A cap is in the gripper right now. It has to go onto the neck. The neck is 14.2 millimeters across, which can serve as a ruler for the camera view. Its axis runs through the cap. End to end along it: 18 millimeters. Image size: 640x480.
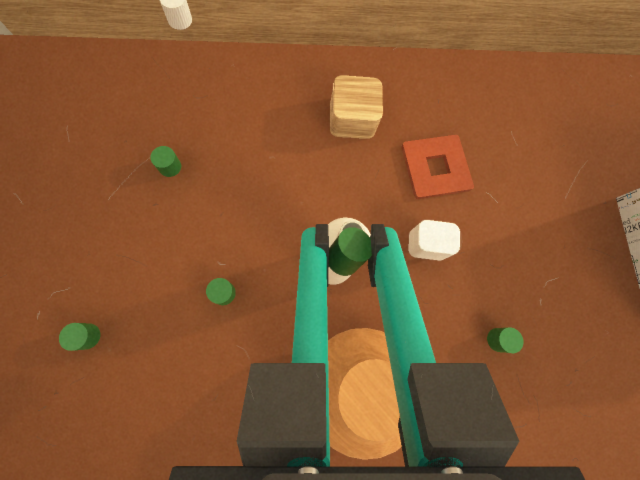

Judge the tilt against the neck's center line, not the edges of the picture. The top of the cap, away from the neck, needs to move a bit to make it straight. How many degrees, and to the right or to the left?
14.4° to the left
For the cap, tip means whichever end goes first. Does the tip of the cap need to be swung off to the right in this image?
Yes.
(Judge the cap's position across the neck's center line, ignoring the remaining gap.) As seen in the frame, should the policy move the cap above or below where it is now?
Above
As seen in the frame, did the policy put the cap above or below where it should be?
Below
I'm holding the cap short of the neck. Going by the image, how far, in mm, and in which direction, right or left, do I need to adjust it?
6.8 mm, right
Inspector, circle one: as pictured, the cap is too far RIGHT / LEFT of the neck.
Left
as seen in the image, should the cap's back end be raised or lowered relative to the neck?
it should be lowered.
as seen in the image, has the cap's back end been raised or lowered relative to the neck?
it's been raised.
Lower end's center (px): x=342, y=259
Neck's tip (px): x=352, y=232
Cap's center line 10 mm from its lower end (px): x=349, y=251
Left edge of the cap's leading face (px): x=325, y=257
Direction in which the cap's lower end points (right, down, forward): [-0.32, 0.46, 0.83]
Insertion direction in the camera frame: [-0.08, 0.24, 0.97]
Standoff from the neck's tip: 5.3 mm
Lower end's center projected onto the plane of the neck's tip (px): x=340, y=261
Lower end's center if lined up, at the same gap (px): x=354, y=229
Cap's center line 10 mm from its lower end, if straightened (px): x=345, y=255
